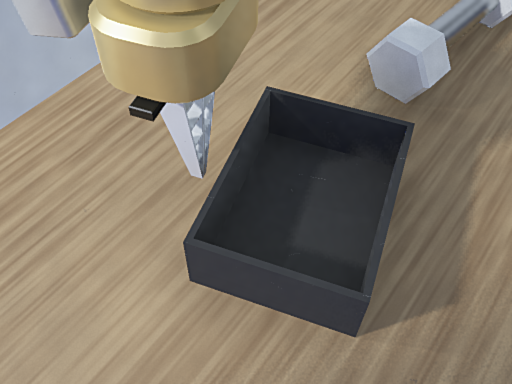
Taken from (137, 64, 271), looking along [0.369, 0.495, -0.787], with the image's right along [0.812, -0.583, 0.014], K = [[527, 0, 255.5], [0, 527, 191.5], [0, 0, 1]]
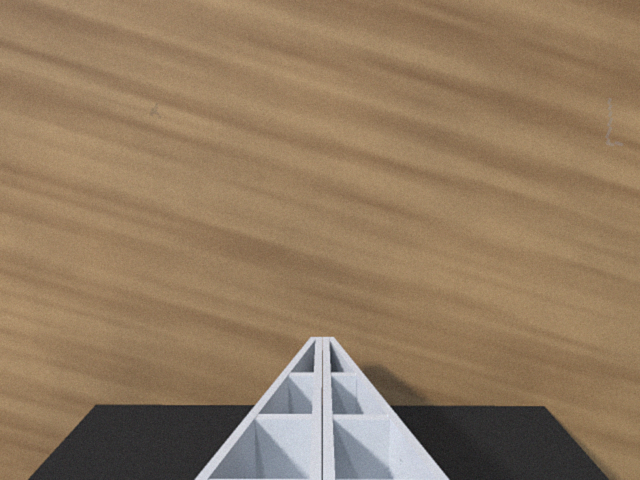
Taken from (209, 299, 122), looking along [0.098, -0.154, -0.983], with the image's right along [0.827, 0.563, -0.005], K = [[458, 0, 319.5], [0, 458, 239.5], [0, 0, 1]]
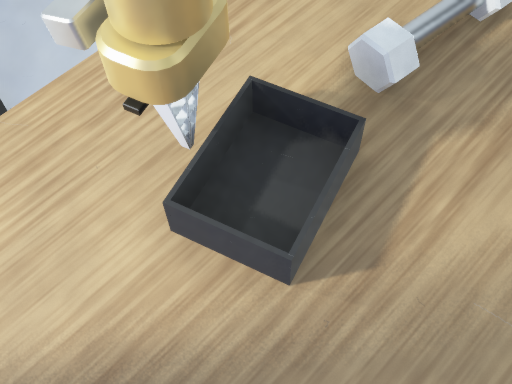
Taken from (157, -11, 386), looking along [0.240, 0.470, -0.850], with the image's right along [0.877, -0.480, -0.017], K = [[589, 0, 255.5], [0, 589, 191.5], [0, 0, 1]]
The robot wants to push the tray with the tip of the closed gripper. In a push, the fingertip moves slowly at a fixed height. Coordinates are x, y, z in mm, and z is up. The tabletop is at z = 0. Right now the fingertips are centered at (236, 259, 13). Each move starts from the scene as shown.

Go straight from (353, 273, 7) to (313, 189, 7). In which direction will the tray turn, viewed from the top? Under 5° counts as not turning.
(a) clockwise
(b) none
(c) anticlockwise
a

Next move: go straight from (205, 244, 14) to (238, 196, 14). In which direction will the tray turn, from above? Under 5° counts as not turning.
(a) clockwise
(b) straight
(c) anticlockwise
c

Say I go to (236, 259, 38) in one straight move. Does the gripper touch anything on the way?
No.

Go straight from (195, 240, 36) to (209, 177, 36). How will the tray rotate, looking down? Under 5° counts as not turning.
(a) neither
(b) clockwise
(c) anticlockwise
c

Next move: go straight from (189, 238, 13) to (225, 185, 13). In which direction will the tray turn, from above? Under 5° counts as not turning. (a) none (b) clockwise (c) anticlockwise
c

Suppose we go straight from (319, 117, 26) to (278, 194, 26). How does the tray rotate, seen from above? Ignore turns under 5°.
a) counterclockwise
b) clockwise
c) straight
c

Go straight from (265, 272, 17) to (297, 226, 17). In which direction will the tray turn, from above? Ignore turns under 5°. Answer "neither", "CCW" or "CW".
CW
